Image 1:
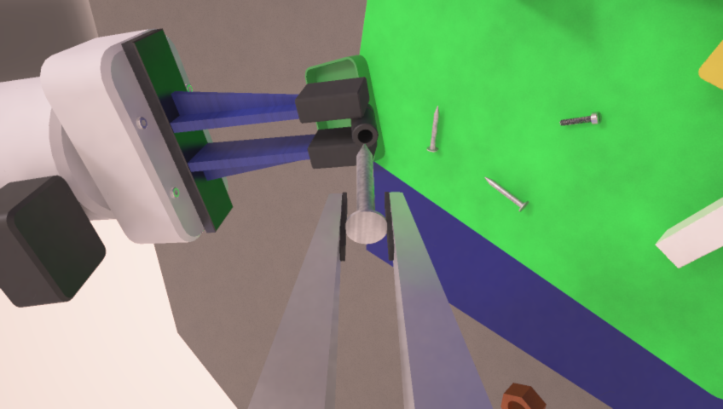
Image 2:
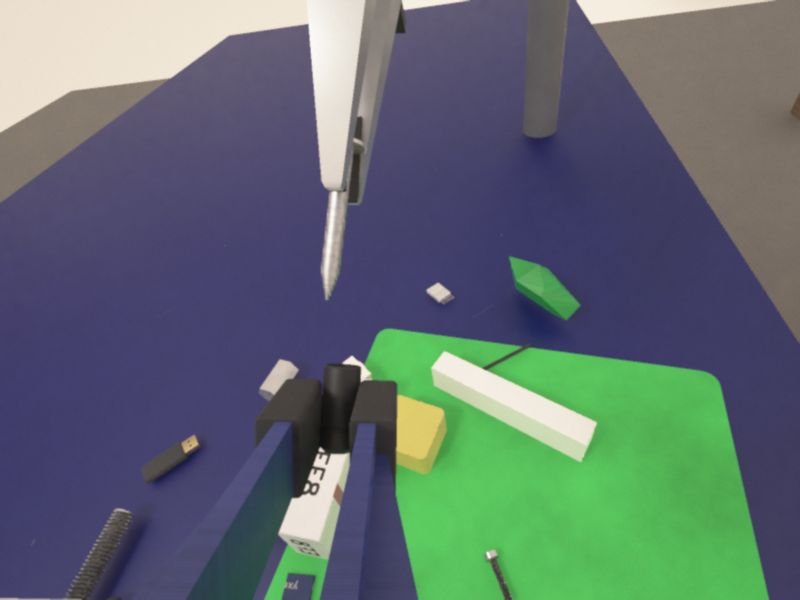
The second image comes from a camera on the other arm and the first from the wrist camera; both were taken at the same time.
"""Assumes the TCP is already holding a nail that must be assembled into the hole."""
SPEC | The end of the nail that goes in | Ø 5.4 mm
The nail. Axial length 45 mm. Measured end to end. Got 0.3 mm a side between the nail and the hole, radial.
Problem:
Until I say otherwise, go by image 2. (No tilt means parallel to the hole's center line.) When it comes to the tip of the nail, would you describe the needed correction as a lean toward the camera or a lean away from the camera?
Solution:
Toward

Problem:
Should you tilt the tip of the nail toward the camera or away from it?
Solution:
toward

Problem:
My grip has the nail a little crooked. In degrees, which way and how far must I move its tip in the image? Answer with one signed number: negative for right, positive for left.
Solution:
-2°

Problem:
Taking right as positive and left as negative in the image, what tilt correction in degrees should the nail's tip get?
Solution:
2°

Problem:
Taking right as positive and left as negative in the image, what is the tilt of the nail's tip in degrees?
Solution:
-2°

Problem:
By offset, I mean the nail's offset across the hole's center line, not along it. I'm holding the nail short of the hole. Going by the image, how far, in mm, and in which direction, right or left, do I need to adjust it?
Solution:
6 mm, right
